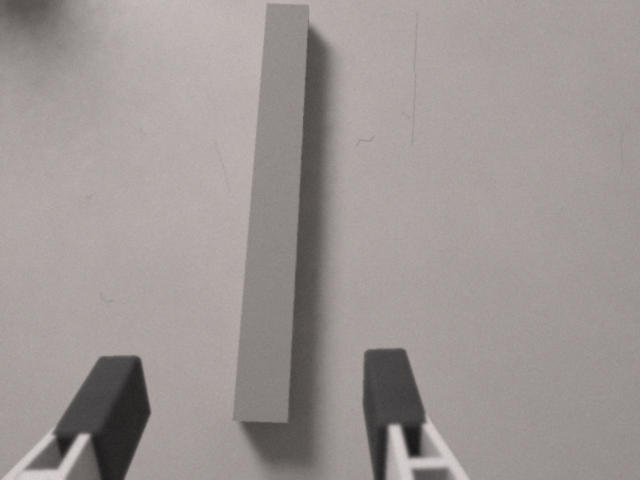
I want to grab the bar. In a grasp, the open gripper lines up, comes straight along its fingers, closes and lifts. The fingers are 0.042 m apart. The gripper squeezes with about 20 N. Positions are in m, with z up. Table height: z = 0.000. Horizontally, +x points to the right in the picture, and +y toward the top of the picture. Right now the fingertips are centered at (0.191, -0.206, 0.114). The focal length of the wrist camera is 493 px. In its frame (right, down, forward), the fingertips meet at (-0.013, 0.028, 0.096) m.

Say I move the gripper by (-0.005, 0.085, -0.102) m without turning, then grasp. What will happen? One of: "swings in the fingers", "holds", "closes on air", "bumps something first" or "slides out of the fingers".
holds

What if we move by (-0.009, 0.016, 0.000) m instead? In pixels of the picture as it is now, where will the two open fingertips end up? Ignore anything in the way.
(111, 301) and (317, 296)

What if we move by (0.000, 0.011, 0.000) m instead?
(152, 328) and (361, 323)
